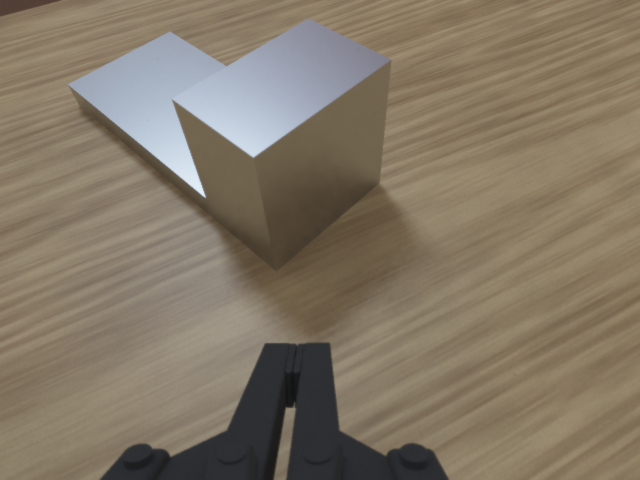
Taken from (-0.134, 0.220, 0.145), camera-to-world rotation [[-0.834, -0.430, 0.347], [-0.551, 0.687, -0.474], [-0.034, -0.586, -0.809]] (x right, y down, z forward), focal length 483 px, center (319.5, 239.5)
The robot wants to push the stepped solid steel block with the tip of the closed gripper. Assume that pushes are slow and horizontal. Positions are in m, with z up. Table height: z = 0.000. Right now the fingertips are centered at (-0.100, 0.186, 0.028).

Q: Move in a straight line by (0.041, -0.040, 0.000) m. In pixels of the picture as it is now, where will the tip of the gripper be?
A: (263, 195)

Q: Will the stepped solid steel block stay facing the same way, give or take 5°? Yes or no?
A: Yes

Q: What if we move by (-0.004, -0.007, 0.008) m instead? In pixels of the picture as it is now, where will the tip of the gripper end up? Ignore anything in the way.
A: (323, 334)

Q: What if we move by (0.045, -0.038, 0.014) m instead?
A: (243, 163)

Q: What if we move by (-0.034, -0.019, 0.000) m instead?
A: (451, 369)

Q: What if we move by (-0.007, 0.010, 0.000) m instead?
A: (299, 408)

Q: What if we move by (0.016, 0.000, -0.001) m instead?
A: (249, 330)
